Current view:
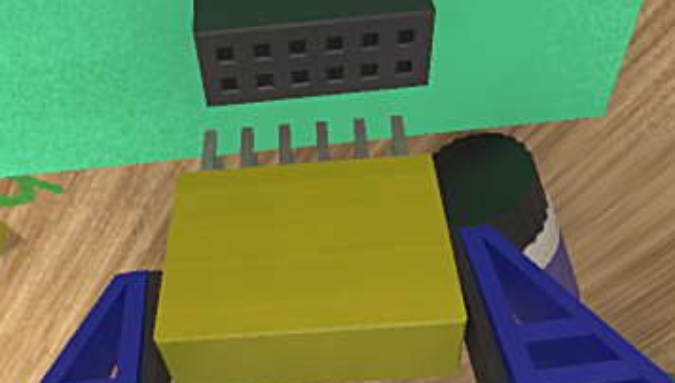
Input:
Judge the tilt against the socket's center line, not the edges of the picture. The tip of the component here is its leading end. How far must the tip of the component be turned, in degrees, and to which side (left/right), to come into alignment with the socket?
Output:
4 degrees, left
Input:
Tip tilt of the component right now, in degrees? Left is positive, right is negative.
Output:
-4°
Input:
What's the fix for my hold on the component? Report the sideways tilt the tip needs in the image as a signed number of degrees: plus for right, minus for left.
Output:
-4°
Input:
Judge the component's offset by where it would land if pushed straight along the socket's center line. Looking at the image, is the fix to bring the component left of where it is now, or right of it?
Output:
The fix is to bring it right.
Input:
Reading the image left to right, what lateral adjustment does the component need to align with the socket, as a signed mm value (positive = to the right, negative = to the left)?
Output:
+4 mm
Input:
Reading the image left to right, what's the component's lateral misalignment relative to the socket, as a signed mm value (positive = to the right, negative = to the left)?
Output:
-4 mm
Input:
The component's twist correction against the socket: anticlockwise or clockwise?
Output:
The twist correction is clockwise.
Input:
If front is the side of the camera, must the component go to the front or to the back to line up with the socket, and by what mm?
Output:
To the front, 6 mm.
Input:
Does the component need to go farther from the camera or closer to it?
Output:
Closer to the camera, by 6 mm.
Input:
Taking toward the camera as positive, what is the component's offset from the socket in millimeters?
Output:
-6 mm
